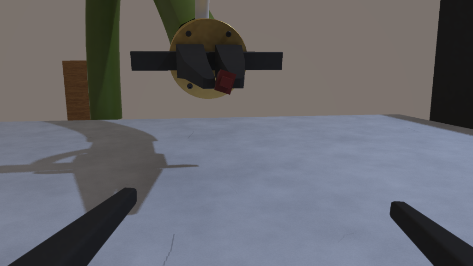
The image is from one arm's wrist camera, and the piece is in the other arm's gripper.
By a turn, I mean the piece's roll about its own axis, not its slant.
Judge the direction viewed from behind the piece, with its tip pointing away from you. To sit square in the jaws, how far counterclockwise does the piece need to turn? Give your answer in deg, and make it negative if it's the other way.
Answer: -18
